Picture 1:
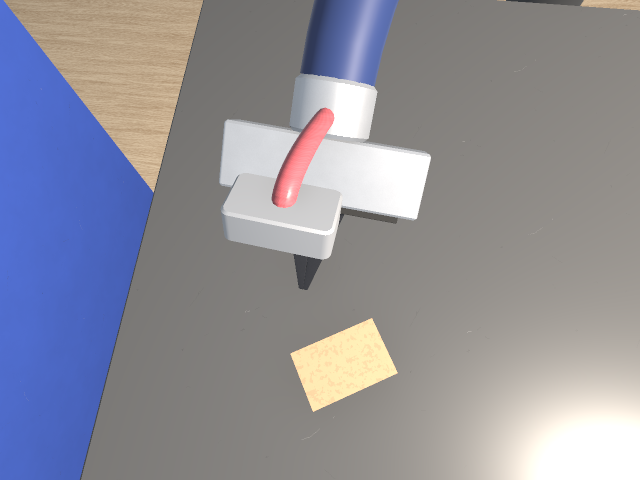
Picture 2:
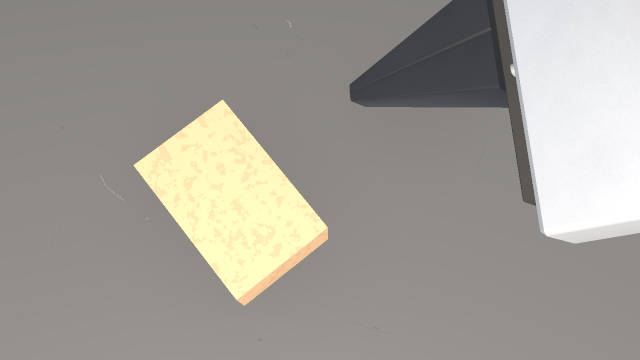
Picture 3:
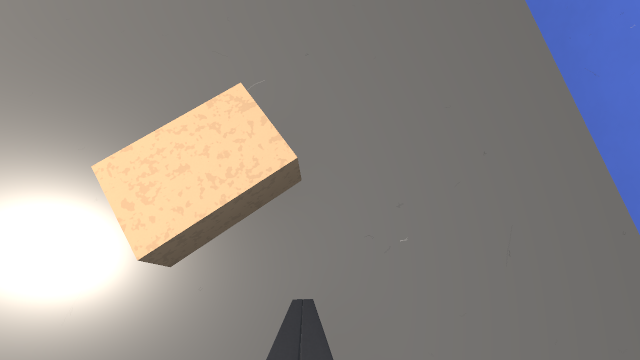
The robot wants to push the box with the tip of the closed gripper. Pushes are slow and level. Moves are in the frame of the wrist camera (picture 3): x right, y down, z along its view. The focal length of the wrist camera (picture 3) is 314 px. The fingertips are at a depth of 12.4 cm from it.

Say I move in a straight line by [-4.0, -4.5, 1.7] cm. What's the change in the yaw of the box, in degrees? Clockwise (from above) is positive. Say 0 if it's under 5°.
0

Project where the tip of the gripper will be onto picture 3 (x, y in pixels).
[217, 191]

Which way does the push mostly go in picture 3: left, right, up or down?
up

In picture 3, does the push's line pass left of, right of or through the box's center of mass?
Through it

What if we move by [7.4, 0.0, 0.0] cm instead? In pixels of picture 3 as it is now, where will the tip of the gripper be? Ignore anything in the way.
[489, 306]
